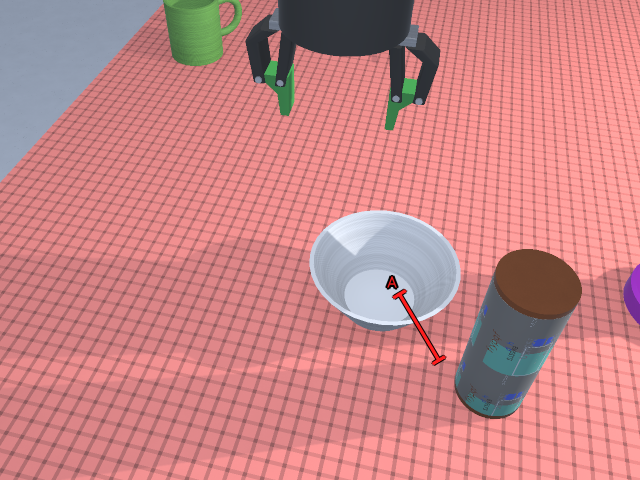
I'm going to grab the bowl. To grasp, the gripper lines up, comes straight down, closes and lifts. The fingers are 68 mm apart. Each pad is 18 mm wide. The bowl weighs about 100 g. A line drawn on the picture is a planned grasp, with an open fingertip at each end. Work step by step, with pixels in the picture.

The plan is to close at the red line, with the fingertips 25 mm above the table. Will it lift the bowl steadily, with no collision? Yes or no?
Open fingertips: (399, 294) and (438, 360)
Way in: a finger hits the can at (497, 283).
Answer: No
